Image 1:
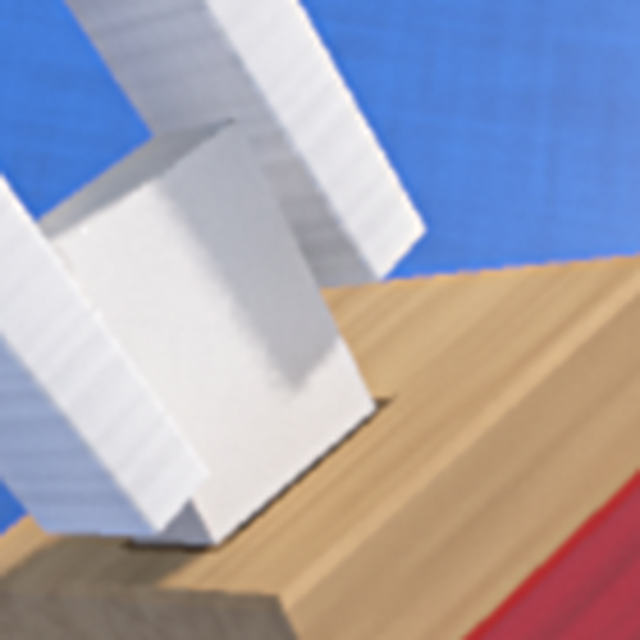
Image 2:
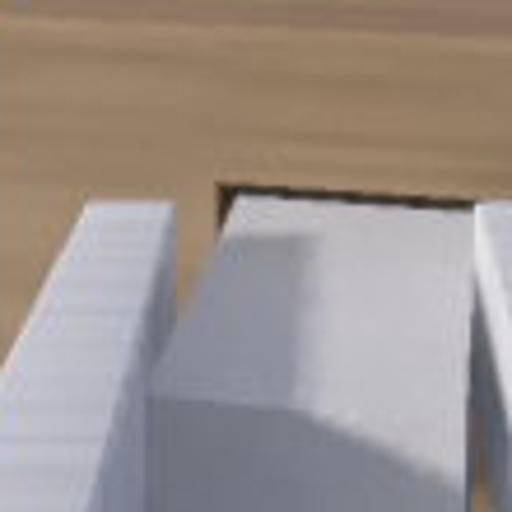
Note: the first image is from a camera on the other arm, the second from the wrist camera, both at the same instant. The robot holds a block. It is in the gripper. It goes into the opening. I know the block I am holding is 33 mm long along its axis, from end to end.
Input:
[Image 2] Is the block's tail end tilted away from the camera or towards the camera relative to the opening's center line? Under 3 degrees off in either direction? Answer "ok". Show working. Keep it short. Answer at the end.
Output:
If it were straight, the block would be seen about 28° from end-on
It's seen about 29° from end-on
Its tail end leans 29 - 28 = 1° away from the camera, so its leading end points towards the camera
So: ok
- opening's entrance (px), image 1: (257, 473)
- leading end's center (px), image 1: (255, 474)
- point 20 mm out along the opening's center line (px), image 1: (172, 305)
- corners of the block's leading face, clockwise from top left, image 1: (136, 541), (291, 411), (375, 408), (215, 544)
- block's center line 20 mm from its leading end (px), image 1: (170, 305)
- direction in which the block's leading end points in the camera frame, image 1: [0.45, 0.81, 0.37]
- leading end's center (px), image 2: (355, 267)
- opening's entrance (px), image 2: (349, 271)
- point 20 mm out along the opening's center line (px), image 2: (320, 392)
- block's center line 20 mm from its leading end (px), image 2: (326, 388)
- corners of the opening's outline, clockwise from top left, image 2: (215, 182), (487, 200), (487, 364), (215, 340)
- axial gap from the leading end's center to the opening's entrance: 0.2 mm
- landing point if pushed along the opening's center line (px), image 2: (356, 266)
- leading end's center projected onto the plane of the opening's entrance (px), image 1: (256, 476)
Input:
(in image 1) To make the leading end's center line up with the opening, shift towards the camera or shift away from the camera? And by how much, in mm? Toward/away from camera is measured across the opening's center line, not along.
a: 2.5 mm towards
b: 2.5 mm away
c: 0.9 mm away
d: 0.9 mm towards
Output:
c
